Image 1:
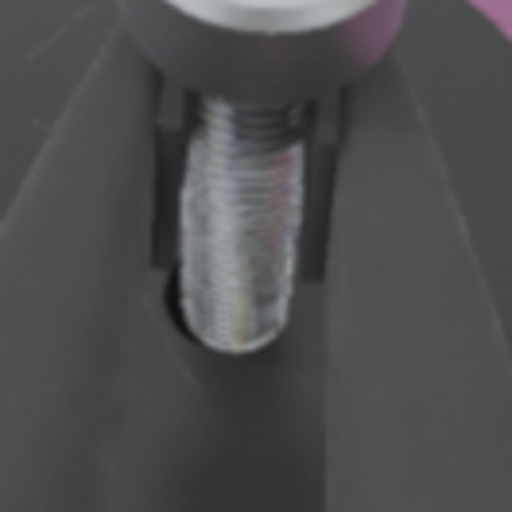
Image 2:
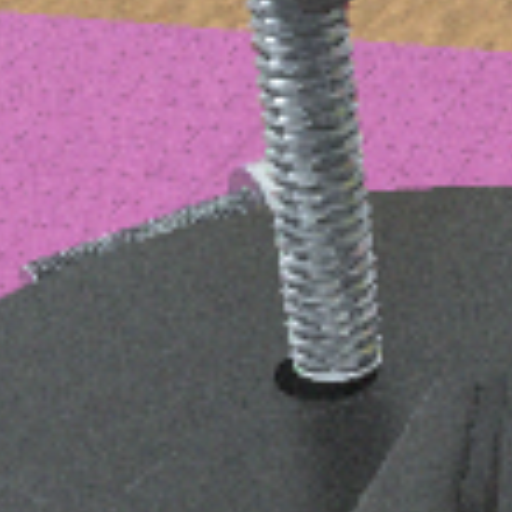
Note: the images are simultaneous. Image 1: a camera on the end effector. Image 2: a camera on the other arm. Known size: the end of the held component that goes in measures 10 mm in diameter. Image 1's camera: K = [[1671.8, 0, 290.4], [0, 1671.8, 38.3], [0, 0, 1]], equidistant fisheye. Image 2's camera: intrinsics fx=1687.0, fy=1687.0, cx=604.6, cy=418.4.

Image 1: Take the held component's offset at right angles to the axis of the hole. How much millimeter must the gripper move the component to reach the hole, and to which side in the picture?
1 mm to the left

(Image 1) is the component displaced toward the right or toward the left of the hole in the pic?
toward the right

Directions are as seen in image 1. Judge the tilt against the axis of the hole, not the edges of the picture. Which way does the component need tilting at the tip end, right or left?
Right

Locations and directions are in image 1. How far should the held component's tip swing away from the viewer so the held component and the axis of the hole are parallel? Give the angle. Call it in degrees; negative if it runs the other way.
-0.1

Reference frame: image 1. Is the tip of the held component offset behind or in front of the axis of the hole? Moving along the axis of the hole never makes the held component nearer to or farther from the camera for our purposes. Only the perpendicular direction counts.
In front

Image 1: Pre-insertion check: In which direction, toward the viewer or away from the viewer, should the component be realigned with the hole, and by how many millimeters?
Away from the viewer, 1 mm
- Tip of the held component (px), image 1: (235, 305)
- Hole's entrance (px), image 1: (221, 295)
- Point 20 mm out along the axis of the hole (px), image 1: (217, 206)
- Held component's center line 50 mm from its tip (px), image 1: (257, 34)
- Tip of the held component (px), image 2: (338, 362)
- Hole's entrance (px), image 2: (326, 372)
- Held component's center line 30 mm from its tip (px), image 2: (308, 95)
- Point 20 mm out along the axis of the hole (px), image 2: (305, 202)
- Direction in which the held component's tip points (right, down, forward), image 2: [0.02, 0.85, 0.52]
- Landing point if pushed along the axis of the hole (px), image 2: (338, 365)
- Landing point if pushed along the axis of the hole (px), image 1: (235, 306)

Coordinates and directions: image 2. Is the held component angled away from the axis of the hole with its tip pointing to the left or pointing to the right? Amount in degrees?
Left, 0.2°

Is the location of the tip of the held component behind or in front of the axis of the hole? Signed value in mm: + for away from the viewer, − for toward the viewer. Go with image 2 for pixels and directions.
1

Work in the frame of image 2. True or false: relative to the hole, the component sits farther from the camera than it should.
True
